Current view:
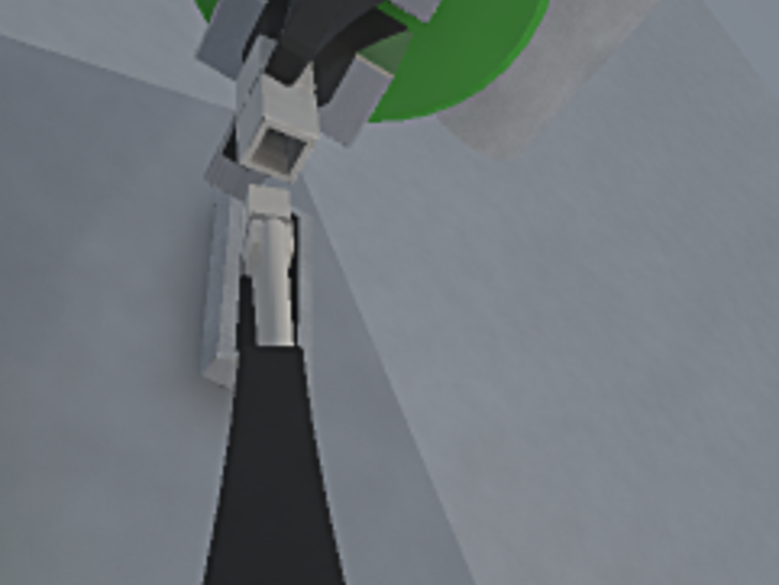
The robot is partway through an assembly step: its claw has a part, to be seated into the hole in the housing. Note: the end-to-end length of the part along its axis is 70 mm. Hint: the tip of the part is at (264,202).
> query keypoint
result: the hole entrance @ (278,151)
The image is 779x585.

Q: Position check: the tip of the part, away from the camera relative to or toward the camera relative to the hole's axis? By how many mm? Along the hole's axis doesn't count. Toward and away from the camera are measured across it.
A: away, 6.8 mm
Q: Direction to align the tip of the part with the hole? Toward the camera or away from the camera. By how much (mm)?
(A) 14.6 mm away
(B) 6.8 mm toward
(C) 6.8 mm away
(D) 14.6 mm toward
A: B
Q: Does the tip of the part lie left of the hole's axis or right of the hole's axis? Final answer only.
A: left
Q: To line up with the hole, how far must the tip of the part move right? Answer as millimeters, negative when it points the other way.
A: 2.4
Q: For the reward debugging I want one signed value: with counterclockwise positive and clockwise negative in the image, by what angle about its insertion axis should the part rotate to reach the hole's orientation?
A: -12.8°
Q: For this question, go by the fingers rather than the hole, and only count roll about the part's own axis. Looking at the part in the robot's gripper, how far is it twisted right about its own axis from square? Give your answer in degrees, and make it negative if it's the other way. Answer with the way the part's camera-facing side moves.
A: 12.4
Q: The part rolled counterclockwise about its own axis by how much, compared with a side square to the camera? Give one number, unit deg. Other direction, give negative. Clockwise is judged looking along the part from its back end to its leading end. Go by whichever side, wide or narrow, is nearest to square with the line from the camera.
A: -16.2
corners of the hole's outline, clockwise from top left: (268,126), (307,142), (288,176), (249,161)
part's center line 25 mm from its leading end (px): (273,318)
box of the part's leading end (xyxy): [240, 183, 288, 221]
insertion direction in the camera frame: [-0.02, -0.73, 0.68]
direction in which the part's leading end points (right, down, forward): [-0.03, -0.74, 0.68]
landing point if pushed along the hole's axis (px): (263,193)
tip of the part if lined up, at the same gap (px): (279,161)
